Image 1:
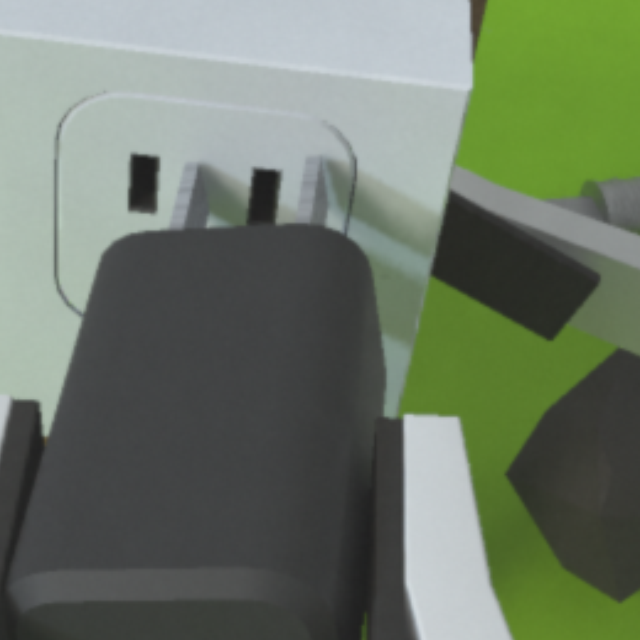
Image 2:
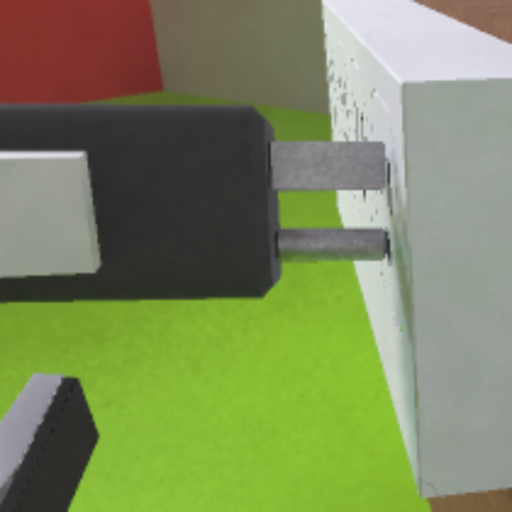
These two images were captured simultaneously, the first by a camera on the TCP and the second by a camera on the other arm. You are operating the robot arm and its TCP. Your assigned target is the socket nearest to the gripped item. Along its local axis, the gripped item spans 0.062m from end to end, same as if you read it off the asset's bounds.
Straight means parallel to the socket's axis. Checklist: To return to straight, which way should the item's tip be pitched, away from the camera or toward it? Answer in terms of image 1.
The tip should be pitched 2° toward the camera.
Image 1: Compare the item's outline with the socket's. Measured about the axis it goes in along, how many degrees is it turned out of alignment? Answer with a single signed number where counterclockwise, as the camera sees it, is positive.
+15 degrees
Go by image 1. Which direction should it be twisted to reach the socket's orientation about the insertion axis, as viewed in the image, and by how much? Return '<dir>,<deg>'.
clockwise,15
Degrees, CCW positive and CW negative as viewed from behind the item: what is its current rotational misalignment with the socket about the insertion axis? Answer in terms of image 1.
15°
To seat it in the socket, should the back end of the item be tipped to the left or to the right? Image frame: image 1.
right
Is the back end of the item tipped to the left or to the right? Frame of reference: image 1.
left
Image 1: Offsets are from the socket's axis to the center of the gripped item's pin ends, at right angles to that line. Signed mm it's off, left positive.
-7 mm
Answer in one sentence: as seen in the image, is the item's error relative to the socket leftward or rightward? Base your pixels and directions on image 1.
Its error is rightward.
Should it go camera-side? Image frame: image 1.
No.
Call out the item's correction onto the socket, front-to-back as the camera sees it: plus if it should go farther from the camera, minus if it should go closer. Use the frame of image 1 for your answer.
+3 mm
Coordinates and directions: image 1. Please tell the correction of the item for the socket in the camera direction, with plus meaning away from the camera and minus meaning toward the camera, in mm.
+3 mm
